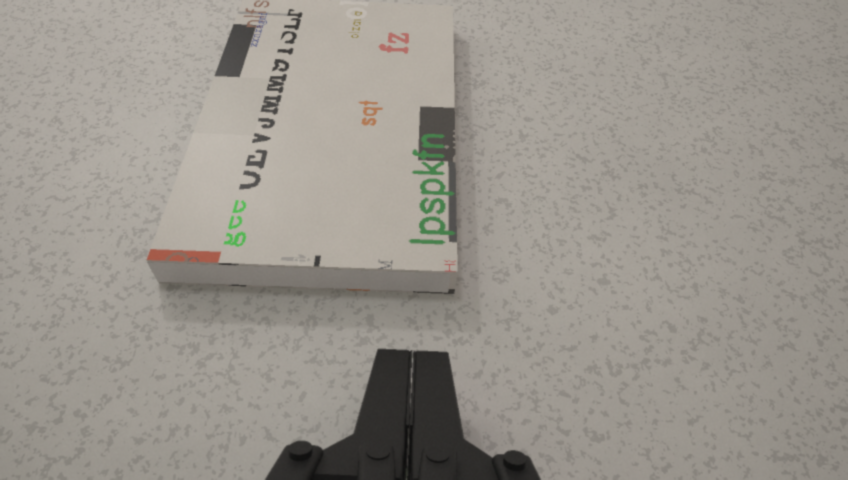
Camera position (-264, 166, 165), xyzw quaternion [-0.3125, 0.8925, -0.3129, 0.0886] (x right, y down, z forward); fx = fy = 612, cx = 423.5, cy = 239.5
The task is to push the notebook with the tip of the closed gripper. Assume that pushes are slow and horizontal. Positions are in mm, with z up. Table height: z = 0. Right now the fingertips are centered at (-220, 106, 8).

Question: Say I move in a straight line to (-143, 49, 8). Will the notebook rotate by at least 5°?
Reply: No.

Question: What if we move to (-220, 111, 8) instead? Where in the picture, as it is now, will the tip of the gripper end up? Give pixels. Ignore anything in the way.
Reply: (399, 391)
